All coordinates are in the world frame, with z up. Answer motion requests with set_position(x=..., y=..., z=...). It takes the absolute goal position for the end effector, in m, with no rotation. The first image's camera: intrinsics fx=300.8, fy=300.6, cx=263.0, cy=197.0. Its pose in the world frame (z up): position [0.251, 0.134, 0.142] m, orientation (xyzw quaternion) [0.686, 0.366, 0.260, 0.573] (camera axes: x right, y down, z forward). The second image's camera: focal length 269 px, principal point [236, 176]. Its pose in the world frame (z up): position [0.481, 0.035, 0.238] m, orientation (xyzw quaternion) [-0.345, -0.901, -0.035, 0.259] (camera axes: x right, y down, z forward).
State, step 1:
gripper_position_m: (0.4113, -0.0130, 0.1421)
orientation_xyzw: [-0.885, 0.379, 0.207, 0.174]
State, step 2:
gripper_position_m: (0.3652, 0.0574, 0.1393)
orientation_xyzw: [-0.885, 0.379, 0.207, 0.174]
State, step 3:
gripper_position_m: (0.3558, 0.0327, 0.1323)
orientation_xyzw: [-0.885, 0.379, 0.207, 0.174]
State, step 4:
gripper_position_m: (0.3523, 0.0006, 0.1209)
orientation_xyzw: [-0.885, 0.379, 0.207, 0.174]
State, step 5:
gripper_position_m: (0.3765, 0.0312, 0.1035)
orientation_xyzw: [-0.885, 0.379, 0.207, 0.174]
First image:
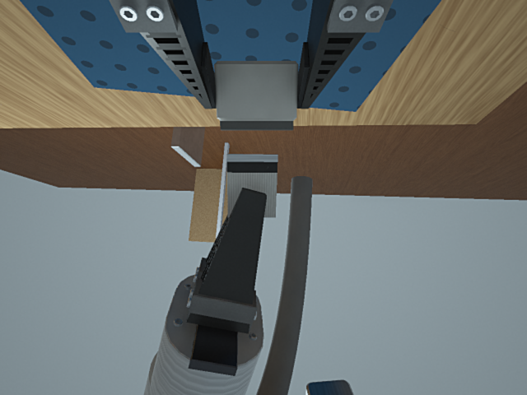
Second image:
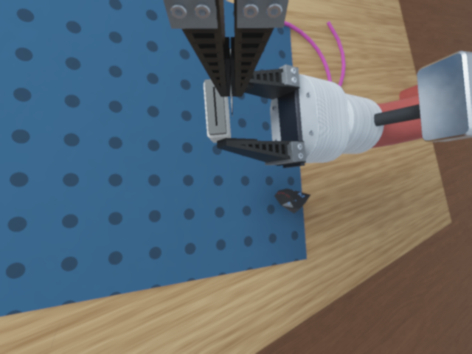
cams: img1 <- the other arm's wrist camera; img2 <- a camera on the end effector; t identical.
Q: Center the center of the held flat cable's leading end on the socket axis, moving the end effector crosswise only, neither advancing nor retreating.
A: set_position(x=0.3864, y=0.0260, z=0.0964)
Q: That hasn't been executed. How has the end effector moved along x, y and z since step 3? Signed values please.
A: (0.0207, -0.0015, -0.0288)
